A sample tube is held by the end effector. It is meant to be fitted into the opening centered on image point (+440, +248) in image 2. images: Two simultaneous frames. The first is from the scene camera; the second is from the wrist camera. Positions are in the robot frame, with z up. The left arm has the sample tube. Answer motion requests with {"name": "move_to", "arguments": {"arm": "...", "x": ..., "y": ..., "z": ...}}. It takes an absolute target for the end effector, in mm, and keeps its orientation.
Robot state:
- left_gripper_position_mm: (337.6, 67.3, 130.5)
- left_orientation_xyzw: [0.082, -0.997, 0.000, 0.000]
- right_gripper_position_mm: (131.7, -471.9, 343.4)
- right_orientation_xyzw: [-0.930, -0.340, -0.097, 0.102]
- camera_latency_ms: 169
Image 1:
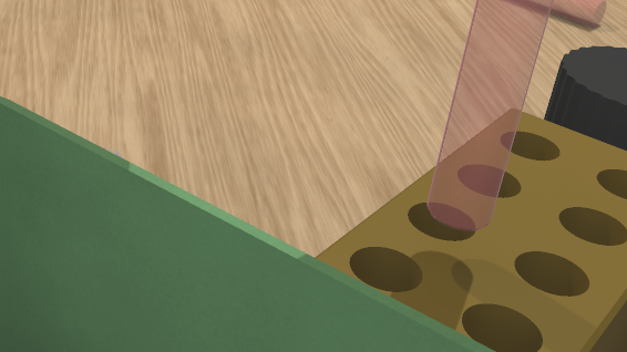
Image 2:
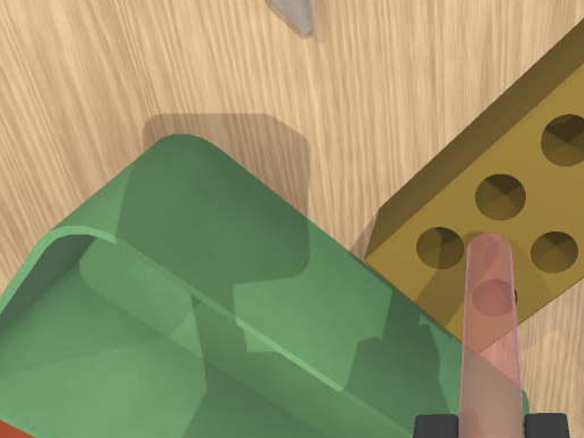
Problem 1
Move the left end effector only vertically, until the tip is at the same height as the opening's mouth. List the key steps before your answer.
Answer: Now at (337.6, 67.3, 130.5)
Move by (0.0, 0.0, -11.0)
x: 337.6 + 0.0 = 337.6
y: 67.3 + 0.0 = 67.3
z: 130.5 - 11.0 = 119.5
Answer: {"name": "move_to", "arguments": {"arm": "left", "x": 337.6, "y": 67.3, "z": 119.5}}
